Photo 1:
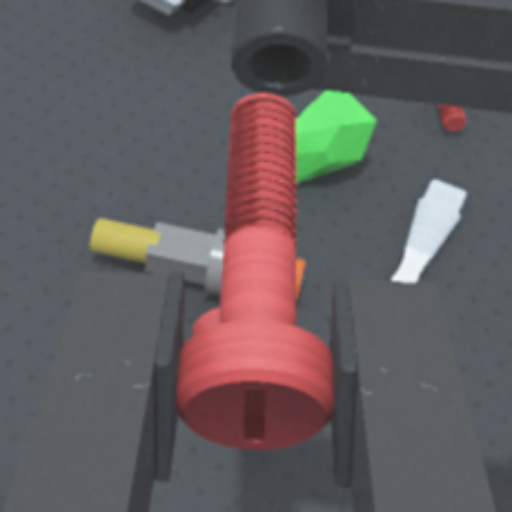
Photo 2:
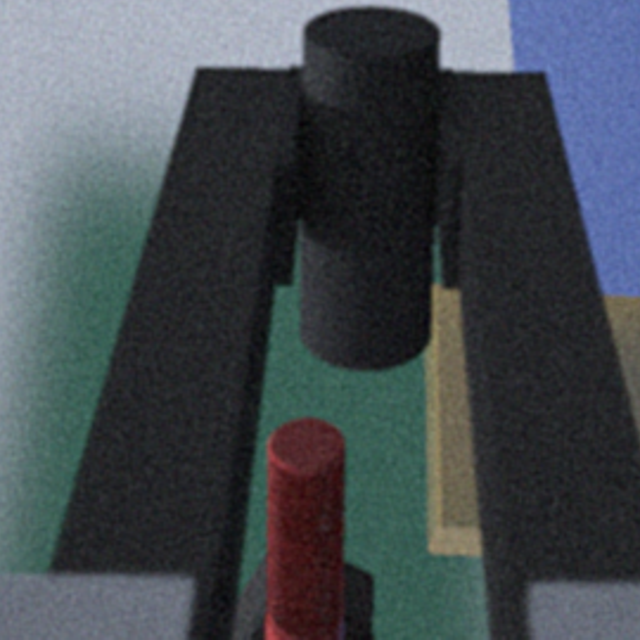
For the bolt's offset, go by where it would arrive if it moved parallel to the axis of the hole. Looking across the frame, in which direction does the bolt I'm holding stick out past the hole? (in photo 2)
To the left.

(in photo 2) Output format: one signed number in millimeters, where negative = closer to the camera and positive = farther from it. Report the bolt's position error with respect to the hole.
2.6
